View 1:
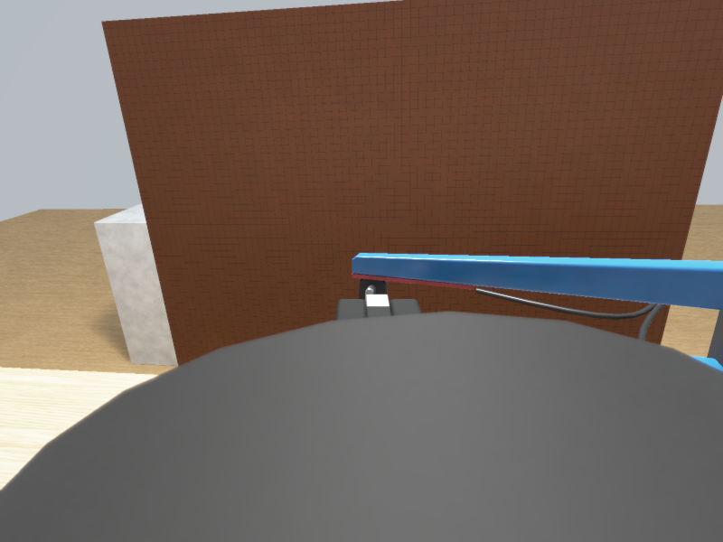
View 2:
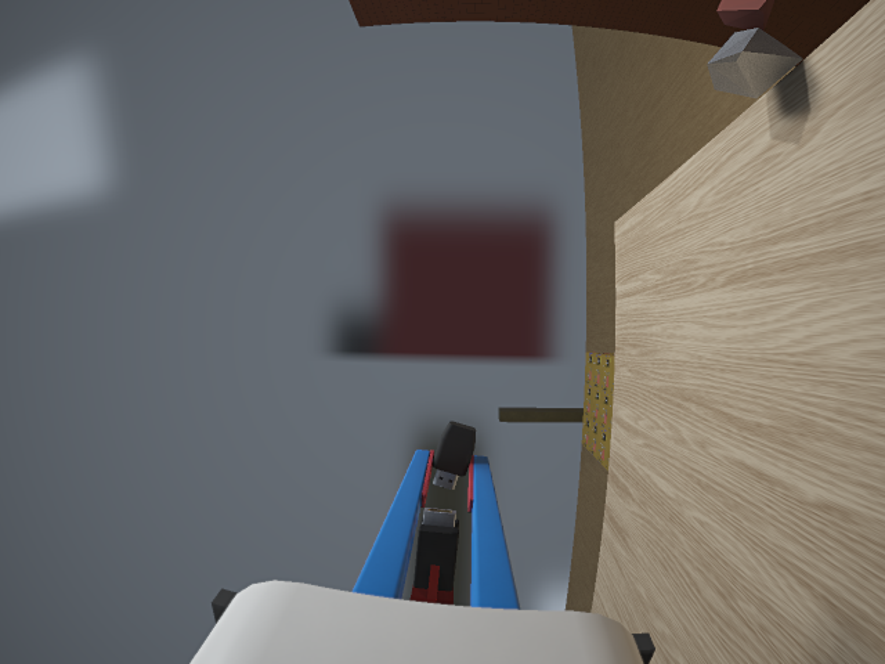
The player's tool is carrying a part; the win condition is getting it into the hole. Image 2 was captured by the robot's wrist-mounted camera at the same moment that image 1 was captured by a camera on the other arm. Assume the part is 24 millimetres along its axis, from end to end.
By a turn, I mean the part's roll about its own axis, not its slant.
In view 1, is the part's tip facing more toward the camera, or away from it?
toward
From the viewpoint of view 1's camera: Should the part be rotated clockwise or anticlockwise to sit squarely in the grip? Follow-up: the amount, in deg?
anticlockwise, 1°
